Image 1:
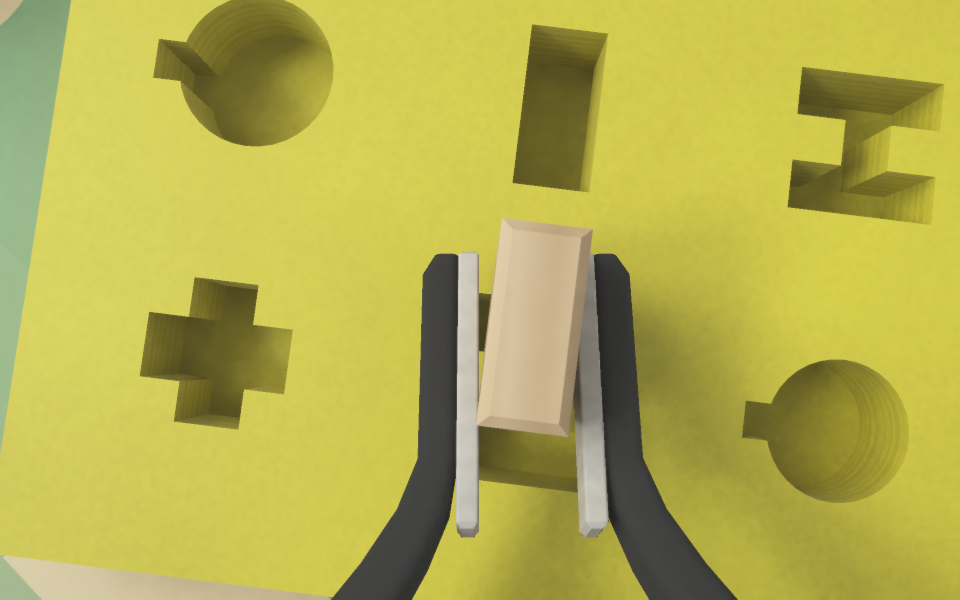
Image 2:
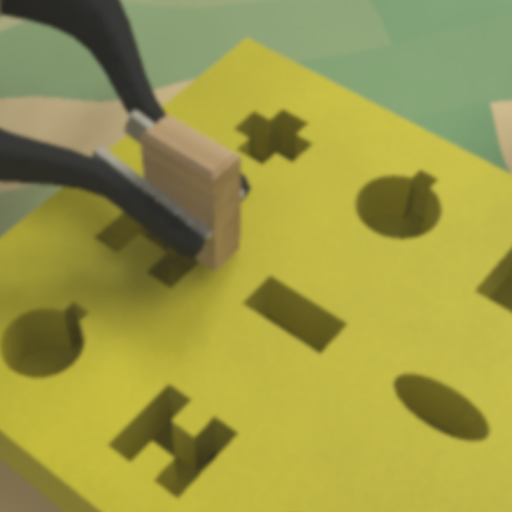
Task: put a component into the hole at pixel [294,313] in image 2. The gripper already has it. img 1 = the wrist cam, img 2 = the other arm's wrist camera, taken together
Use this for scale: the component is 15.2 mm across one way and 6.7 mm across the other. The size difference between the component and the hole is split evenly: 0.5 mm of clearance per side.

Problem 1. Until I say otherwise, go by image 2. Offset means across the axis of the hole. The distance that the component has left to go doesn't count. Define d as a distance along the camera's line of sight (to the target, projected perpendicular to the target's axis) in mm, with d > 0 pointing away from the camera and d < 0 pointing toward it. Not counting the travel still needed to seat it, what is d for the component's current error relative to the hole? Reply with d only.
15.2
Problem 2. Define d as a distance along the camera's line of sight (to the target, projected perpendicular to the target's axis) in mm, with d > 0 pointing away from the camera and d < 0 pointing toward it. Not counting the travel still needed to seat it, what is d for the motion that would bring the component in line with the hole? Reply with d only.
-15.2
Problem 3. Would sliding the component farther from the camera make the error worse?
Yes
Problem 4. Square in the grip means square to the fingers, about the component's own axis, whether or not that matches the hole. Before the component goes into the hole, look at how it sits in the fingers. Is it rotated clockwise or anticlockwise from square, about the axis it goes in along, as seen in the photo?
It's rotated clockwise from square.
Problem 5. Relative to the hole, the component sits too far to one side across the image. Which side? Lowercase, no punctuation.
left
